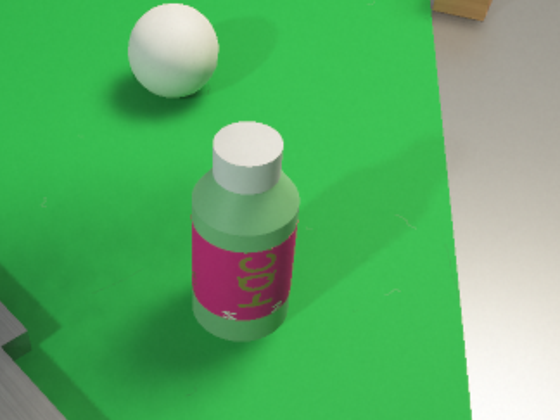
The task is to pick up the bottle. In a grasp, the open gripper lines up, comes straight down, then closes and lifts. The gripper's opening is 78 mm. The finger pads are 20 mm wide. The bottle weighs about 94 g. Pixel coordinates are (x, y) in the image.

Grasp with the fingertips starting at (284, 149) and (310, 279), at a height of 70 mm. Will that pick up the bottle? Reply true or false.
false
